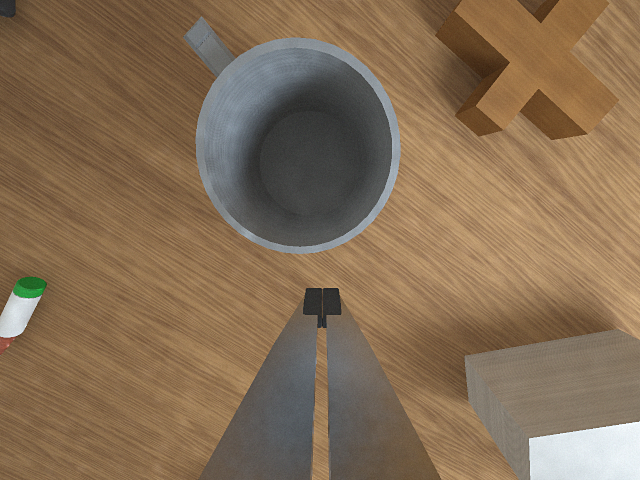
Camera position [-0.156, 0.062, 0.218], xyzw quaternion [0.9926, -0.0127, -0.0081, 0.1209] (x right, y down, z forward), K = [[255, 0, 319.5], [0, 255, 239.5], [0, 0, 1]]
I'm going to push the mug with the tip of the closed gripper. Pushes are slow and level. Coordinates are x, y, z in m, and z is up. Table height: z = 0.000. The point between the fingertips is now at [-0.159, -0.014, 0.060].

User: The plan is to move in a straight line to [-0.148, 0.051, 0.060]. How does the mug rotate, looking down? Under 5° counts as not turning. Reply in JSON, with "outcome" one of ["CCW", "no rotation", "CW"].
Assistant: {"outcome": "CCW"}
